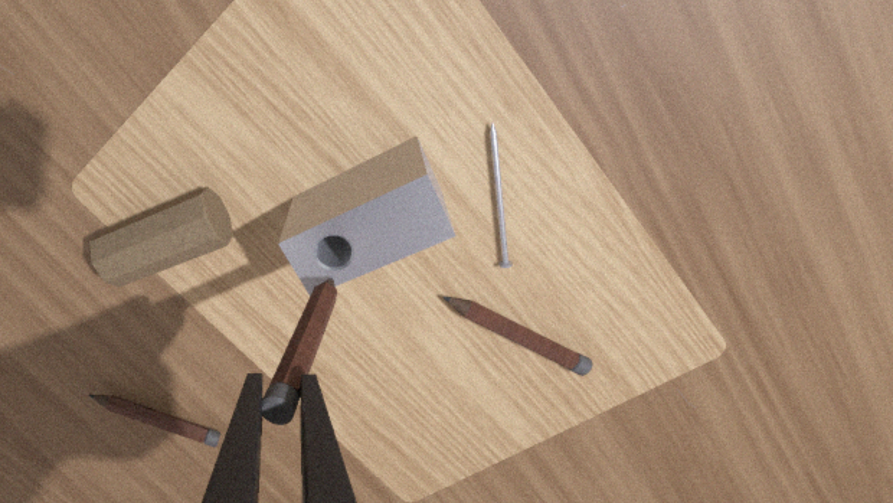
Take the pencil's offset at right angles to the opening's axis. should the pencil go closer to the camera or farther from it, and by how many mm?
closer to the camera, 10.8 mm

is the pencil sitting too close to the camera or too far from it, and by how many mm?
too far from the camera, 10.8 mm

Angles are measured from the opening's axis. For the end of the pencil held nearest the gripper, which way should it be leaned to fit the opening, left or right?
right
